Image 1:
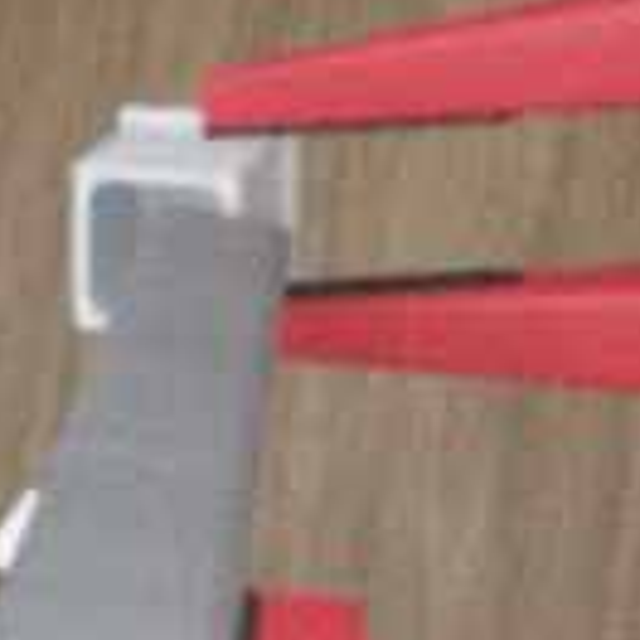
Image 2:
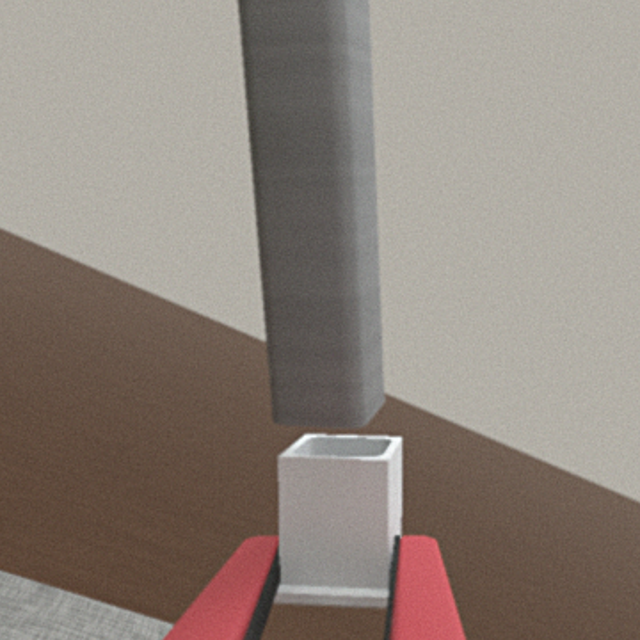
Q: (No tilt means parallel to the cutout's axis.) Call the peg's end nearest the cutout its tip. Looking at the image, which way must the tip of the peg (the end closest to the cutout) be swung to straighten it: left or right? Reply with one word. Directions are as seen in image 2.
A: left
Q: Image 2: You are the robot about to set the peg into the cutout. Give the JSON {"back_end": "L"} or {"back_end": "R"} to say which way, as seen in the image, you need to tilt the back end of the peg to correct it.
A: {"back_end": "R"}
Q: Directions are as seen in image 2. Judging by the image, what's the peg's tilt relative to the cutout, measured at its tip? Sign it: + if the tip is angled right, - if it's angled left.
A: 3.0°
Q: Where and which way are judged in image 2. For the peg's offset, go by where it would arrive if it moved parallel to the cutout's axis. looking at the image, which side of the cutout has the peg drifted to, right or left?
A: left
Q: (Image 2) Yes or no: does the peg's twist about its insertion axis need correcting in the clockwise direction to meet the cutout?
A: No
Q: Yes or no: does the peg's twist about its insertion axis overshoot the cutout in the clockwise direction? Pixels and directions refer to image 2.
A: Yes
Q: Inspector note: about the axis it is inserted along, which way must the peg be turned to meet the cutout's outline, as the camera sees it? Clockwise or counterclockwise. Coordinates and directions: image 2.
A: counterclockwise
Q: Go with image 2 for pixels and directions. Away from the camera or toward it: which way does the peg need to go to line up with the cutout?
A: away
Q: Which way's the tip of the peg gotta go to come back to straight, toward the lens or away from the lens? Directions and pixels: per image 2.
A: Toward
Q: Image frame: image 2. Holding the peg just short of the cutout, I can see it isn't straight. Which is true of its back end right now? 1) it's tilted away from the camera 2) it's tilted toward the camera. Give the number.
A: 2
